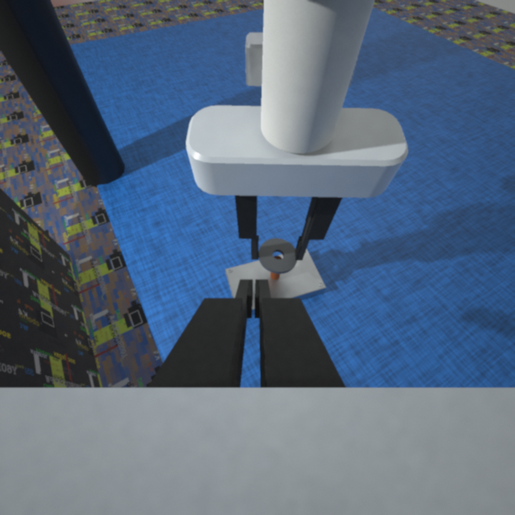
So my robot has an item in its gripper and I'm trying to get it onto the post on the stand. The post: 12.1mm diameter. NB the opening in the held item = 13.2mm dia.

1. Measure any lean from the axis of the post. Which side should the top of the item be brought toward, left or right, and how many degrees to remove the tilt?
Left, 6.6°
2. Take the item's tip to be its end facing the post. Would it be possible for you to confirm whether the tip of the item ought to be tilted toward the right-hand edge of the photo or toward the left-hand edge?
It ought to be tilted toward the right-hand edge.
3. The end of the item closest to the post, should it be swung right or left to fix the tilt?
It should be swung right.
